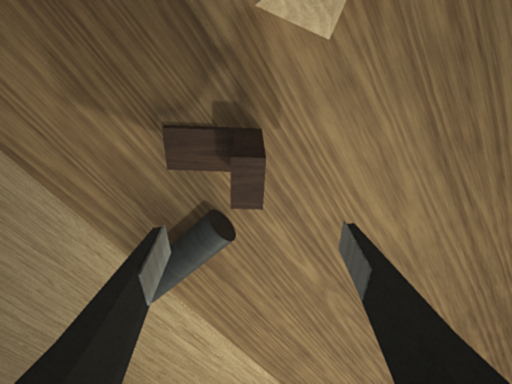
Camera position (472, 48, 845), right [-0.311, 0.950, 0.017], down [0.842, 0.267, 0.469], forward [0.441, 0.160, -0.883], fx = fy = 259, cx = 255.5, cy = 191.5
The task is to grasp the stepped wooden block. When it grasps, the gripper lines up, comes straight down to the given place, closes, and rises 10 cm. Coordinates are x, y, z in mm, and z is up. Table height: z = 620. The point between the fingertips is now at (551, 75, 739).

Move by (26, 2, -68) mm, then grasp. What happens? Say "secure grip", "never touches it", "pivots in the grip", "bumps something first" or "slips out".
never touches it
